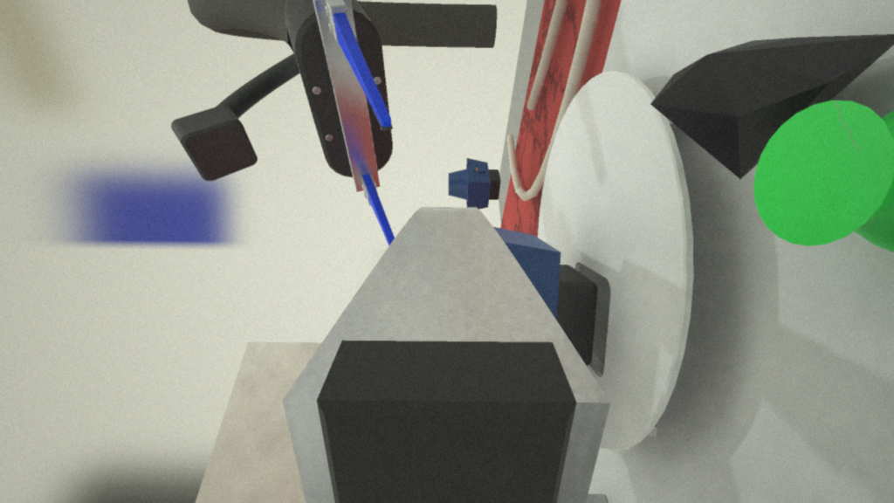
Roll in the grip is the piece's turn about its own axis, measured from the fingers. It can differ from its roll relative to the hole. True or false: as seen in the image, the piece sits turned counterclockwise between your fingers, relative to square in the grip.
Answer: True

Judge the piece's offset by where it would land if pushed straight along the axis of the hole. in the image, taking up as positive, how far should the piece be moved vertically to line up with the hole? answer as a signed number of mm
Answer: -1.0 mm

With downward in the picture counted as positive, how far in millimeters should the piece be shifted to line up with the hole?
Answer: +1.0 mm

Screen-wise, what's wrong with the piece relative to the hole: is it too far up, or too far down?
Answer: It's too far up on the screen.

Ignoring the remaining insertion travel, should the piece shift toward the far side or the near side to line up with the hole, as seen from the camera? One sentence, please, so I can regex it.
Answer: It should shift toward the near side.
